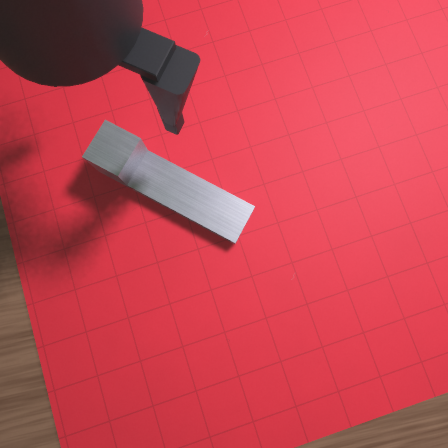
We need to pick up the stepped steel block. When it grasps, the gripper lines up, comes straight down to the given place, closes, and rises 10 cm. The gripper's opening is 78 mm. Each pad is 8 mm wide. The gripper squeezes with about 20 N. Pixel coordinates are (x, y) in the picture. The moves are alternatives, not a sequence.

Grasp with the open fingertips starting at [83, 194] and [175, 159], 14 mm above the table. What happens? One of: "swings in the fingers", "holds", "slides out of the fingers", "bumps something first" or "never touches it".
slides out of the fingers

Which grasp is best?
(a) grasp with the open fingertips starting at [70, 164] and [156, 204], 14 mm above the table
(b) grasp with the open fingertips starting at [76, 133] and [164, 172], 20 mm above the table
(b)

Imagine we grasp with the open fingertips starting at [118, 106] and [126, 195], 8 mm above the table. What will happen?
It swings in the fingers, since they grip too far from its center of mass.

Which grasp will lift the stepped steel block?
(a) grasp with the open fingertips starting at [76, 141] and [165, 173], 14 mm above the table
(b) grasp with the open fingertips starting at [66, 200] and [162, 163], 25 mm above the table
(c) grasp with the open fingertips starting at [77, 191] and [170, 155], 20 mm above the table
(a)

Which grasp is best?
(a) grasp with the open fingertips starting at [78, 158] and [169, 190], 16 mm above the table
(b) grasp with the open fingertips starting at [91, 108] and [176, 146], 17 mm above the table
(a)
